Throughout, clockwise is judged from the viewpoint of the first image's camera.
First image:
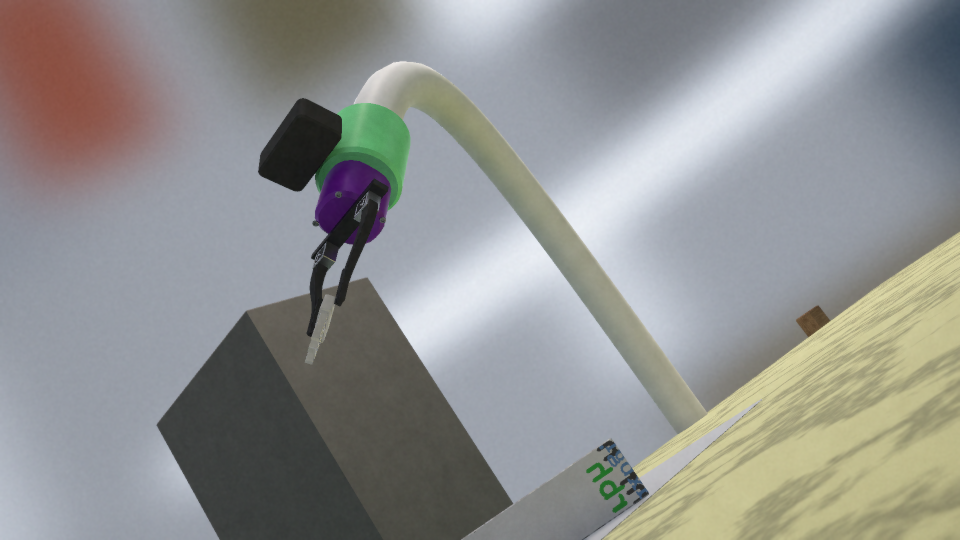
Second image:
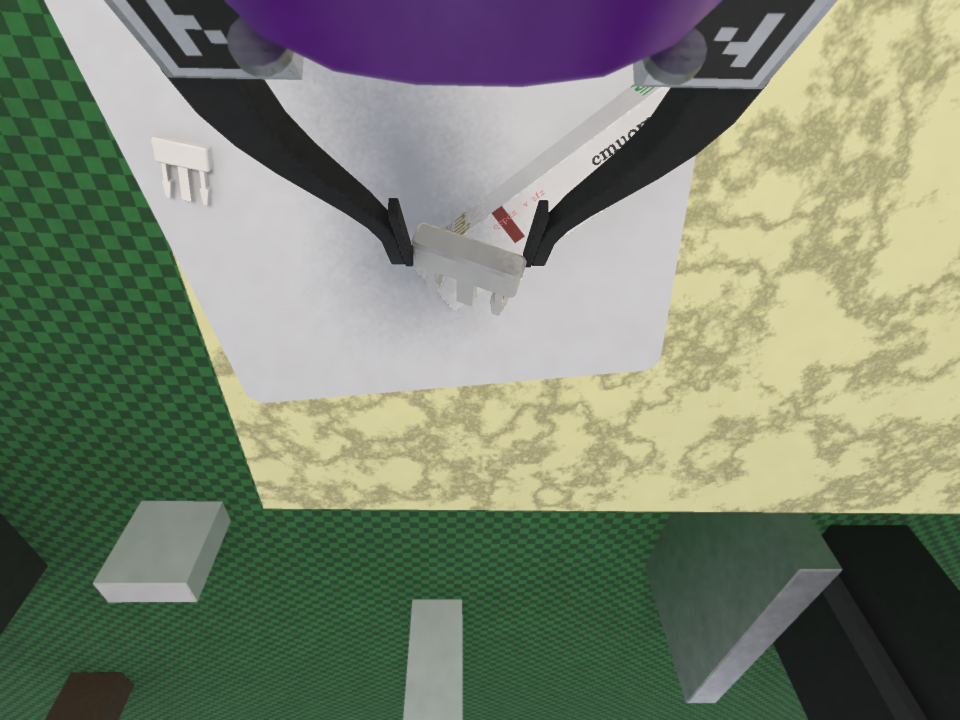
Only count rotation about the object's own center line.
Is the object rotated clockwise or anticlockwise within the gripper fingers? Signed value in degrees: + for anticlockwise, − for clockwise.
19
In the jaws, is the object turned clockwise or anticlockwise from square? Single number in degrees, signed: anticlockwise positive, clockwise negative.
19
